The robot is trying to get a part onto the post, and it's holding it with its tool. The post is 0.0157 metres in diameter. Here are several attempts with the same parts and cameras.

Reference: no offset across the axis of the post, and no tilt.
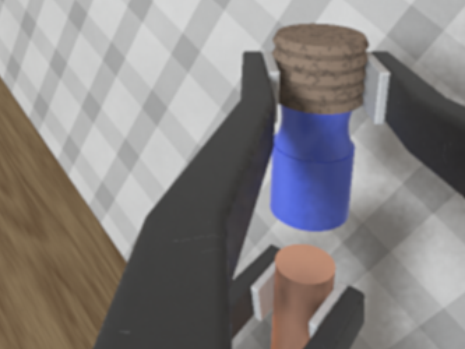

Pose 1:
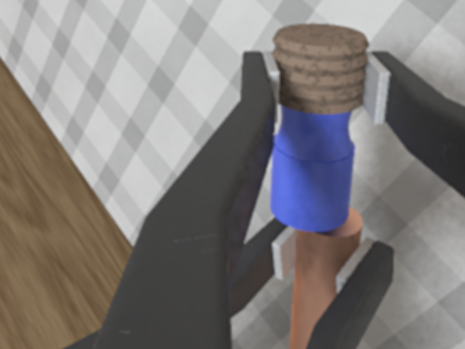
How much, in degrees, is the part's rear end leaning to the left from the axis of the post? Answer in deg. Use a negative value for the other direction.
0
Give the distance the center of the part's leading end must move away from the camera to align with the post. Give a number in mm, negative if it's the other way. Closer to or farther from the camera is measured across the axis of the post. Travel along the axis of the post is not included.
-2
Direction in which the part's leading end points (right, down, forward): [0.01, 0.95, 0.31]

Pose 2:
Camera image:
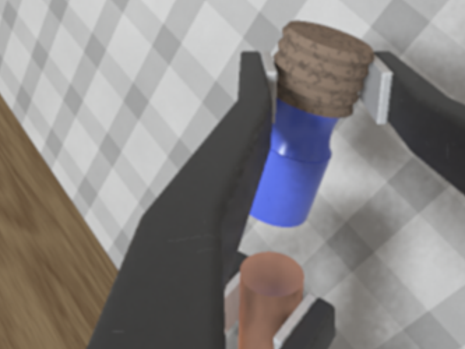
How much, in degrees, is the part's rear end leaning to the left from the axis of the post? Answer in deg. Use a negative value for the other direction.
-15
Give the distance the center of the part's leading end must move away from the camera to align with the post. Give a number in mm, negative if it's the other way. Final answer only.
-10
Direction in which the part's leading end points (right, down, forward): [-0.25, 0.91, 0.33]

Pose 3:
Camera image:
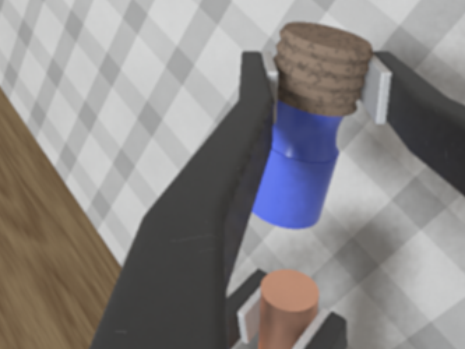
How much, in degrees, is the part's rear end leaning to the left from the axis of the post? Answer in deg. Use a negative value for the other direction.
-10
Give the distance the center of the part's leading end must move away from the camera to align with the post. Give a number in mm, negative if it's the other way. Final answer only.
1
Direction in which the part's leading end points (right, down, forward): [-0.18, 0.93, 0.33]

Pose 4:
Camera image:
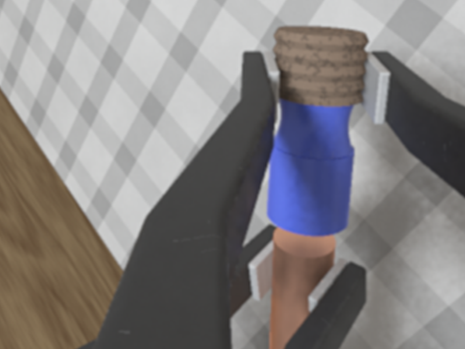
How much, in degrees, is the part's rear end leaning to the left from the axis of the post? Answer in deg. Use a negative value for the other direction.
-1
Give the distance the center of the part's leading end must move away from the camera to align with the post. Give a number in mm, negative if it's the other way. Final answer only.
3
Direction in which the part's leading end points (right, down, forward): [-0.04, 0.98, 0.17]

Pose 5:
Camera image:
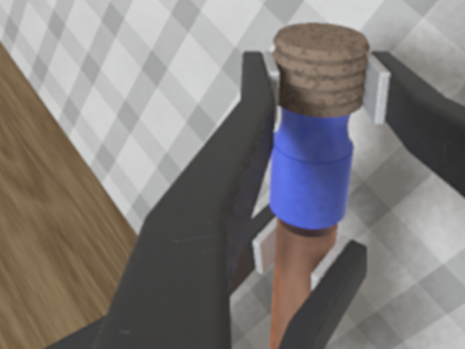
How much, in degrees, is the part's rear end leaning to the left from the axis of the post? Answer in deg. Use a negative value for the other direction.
0
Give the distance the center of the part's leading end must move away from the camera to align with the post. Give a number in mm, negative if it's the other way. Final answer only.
0
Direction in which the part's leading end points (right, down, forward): [0.01, 0.93, 0.37]

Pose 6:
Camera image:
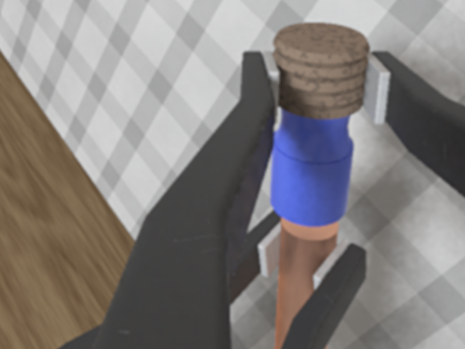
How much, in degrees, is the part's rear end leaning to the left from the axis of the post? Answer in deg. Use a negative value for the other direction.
0
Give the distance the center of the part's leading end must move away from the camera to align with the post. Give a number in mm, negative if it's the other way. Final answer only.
6
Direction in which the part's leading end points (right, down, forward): [0.02, 0.92, 0.40]

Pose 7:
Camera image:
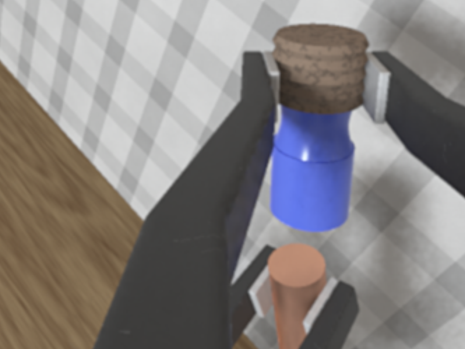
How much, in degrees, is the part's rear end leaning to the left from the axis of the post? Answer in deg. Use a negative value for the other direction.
-8
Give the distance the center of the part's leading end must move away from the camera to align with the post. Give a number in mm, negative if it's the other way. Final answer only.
3
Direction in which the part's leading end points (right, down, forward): [0.01, 0.95, 0.31]
